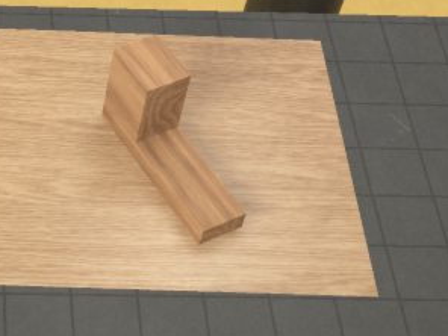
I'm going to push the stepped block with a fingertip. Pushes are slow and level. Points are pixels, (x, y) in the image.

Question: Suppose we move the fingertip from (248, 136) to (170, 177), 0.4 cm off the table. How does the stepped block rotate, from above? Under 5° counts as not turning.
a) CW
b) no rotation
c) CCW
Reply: a
